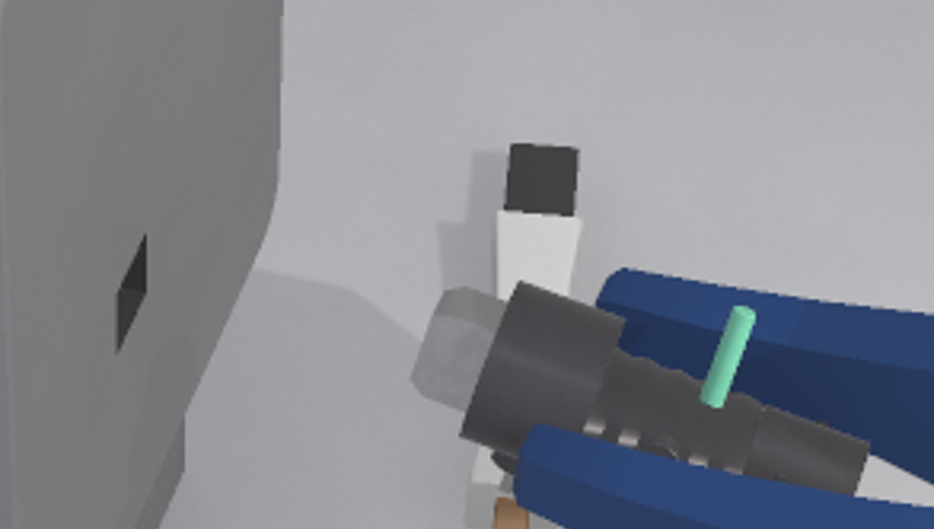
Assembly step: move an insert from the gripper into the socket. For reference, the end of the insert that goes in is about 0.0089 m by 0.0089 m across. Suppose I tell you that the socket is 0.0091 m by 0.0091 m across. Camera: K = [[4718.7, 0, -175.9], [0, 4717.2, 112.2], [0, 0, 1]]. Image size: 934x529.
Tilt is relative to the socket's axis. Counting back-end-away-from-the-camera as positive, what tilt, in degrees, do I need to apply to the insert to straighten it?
-7 degrees
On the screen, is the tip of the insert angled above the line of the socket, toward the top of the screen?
Yes
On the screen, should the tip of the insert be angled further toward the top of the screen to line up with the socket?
No
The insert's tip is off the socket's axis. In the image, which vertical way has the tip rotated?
Up
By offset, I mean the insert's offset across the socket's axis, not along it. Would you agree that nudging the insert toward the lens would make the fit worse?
Yes
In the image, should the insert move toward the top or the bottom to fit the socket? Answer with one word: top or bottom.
bottom
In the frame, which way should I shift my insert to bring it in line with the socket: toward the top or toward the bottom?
bottom
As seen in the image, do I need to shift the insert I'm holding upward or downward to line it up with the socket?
downward
